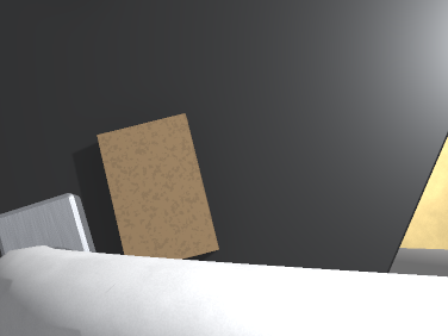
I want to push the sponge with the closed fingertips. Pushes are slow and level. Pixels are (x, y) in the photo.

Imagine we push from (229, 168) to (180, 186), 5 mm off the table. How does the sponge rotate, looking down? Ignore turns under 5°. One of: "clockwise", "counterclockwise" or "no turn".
no turn
